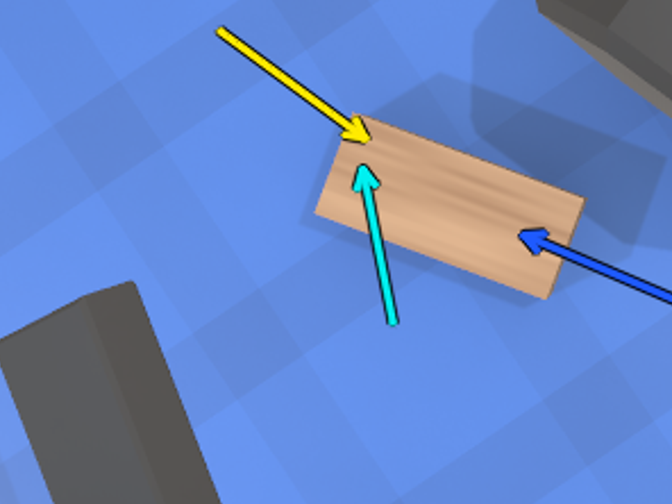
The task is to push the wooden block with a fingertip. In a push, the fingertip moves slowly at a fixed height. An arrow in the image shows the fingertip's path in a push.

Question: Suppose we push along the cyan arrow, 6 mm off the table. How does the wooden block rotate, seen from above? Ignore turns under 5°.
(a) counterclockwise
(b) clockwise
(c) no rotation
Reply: b
